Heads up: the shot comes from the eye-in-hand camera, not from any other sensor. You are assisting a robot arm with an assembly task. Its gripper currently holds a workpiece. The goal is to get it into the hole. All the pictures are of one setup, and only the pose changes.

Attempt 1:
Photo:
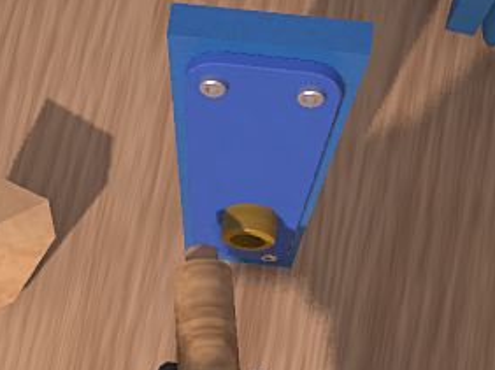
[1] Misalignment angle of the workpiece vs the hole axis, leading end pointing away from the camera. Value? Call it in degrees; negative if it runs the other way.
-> 13
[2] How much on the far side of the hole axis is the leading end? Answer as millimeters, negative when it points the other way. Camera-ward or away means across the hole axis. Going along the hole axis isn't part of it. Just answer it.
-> -8

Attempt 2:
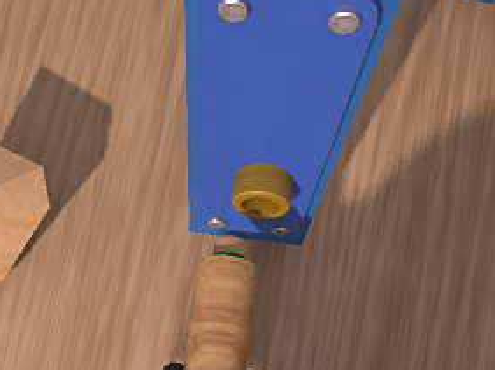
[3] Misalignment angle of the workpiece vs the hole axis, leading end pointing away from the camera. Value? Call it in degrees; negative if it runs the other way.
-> 0
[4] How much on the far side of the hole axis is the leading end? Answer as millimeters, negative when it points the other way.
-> 0

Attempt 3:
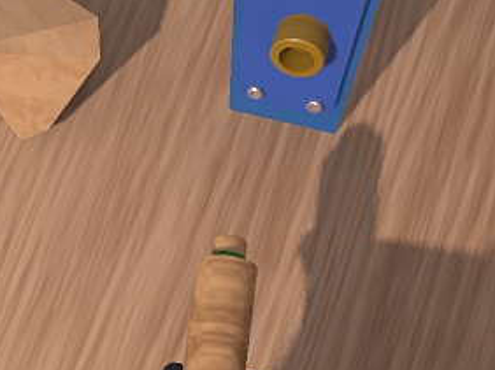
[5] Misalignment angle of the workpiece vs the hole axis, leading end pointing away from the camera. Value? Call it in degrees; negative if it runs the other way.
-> -1
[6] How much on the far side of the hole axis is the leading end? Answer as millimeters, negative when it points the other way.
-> -2

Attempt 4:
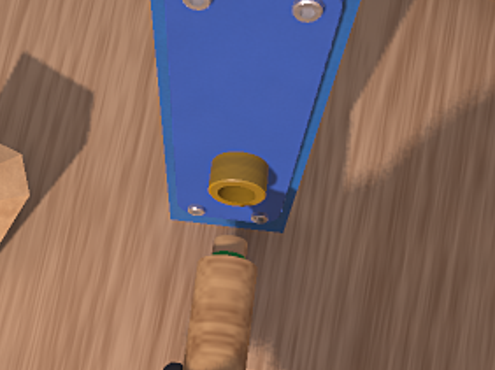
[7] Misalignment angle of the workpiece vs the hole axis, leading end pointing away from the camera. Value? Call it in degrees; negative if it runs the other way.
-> 0
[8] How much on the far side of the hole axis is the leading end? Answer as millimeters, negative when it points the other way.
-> 0
